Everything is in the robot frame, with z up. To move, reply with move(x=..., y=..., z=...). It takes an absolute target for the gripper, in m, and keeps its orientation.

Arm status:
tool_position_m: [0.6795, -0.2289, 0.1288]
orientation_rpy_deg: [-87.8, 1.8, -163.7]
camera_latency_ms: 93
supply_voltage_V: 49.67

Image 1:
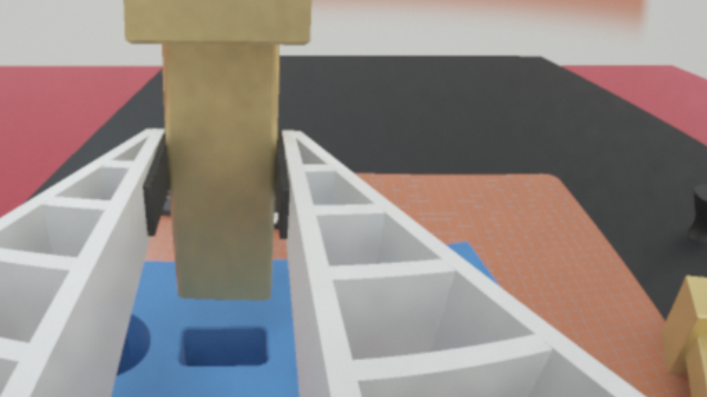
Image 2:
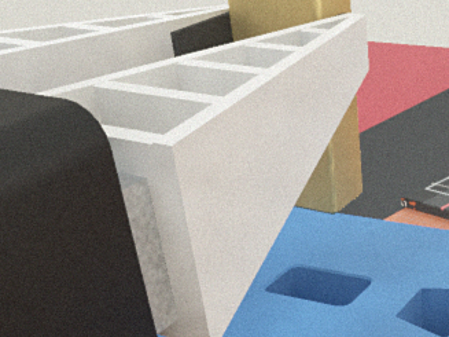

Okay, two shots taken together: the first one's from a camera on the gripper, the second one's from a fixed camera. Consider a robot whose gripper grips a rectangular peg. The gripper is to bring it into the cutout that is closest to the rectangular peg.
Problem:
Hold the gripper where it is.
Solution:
move(x=0.6795, y=-0.2289, z=0.1288)
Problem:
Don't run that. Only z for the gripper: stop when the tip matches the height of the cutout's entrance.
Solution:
move(x=0.6795, y=-0.2289, z=0.1002)
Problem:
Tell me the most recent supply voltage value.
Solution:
49.67 V
